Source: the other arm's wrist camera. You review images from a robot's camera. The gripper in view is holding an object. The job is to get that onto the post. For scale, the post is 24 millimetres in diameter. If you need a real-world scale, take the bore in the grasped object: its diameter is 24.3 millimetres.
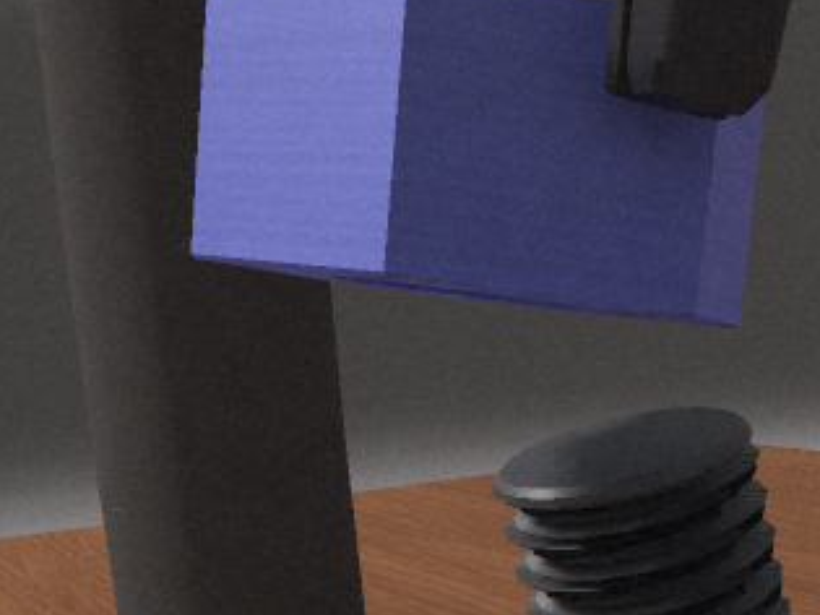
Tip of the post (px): (621, 445)
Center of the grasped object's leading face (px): (485, 296)
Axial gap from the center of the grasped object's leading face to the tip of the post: 15.9 mm
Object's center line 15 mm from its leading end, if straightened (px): (434, 105)
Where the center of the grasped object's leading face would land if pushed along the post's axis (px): (534, 481)

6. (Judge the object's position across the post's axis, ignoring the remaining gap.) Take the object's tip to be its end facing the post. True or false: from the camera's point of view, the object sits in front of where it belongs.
True

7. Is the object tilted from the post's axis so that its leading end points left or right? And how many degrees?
19.8 degrees left

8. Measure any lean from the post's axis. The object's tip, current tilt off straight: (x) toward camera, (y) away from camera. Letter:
x
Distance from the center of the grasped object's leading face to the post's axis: 9.4 mm
